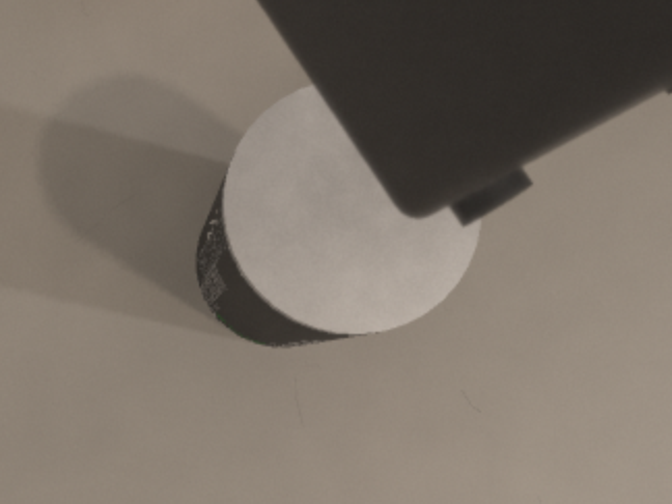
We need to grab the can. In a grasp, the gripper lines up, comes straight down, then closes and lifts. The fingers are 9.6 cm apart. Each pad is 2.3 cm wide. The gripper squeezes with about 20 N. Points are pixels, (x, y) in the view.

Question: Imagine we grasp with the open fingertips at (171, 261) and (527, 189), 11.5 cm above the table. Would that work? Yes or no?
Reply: Yes
